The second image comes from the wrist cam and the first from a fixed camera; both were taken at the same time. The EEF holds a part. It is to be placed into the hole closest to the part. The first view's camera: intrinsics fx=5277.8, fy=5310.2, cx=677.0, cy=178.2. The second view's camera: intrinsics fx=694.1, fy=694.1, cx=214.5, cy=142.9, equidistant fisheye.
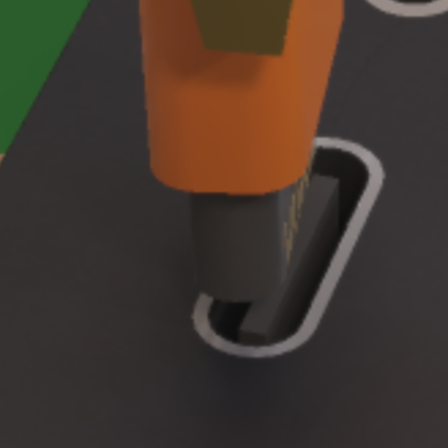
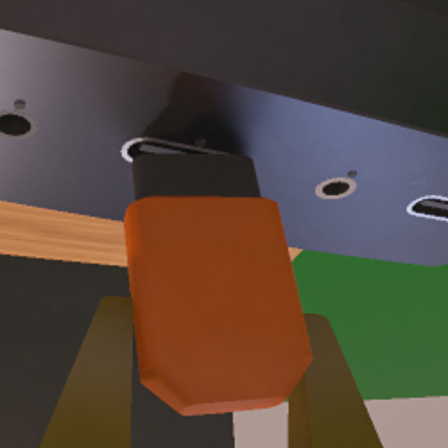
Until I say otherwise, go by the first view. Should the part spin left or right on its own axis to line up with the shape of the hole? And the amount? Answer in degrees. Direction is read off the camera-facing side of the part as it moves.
Left, 9°
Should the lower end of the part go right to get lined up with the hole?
Yes
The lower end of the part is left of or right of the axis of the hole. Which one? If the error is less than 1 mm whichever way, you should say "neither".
Left
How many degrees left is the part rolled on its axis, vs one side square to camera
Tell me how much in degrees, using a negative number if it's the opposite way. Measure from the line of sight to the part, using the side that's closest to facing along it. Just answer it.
+10
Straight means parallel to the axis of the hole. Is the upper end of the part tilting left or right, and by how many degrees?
Left, 2 degrees
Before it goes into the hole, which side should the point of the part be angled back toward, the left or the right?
It should be angled back toward the left.
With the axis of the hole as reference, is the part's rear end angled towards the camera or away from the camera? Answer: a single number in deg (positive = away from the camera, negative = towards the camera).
+5
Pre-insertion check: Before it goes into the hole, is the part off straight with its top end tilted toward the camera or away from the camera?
Its top end is tilted 5° away from the camera.
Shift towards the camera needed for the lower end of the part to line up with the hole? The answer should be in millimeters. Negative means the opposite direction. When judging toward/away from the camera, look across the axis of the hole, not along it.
+0.8
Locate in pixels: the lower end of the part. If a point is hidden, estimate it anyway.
(256, 213)
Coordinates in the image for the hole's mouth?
(289, 244)
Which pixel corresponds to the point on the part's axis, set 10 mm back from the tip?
(249, 102)
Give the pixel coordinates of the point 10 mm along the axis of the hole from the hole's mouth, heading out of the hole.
(288, 142)
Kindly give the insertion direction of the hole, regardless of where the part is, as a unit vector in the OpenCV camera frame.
[-0.04, 0.77, 0.63]
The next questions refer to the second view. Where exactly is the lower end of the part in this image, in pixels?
(193, 163)
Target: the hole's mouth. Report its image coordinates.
(187, 159)
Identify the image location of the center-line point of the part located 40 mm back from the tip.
(227, 366)
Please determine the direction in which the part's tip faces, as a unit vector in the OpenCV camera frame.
[-0.15, -0.80, 0.58]
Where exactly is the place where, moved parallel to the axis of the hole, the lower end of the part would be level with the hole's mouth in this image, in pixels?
(192, 152)
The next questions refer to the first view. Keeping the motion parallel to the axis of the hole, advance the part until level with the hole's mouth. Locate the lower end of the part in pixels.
(256, 238)
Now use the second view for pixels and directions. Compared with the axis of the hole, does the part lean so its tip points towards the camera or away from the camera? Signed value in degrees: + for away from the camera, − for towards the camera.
+1
